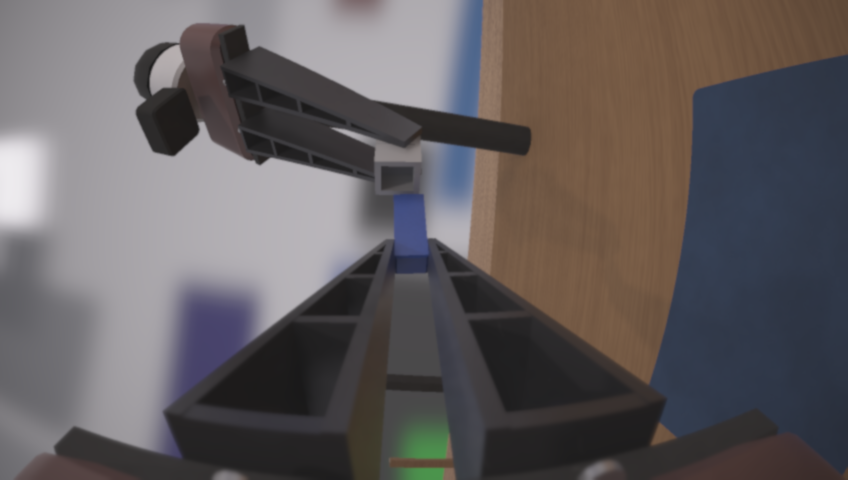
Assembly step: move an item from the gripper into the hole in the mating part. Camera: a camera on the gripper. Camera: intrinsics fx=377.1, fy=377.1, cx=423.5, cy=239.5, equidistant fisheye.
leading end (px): (408, 202)
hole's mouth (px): (397, 178)
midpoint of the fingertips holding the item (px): (411, 255)
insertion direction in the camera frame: [-0.04, -0.79, 0.62]
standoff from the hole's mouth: 1 mm
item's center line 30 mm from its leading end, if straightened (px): (409, 260)
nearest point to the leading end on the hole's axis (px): (397, 181)

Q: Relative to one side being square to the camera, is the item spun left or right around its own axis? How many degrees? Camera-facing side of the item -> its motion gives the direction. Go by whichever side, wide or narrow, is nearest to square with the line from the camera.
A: right, 2 degrees

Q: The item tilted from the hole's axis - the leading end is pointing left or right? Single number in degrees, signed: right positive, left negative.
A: -1

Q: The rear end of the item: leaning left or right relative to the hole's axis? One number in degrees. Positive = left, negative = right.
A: -1

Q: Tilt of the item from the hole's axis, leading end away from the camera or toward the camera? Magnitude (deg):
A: toward, 1 degree

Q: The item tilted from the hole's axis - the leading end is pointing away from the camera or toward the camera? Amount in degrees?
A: toward, 1 degree

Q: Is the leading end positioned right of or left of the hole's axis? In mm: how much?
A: right, 5 mm

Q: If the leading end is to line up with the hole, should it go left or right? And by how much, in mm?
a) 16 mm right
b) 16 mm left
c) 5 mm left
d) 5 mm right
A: c

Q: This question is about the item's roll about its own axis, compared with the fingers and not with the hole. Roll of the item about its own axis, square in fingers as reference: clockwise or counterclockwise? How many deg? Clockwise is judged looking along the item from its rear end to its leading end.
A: clockwise, 1 degree

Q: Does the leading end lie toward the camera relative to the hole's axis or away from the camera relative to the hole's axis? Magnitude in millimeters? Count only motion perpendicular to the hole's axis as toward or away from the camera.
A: away, 13 mm
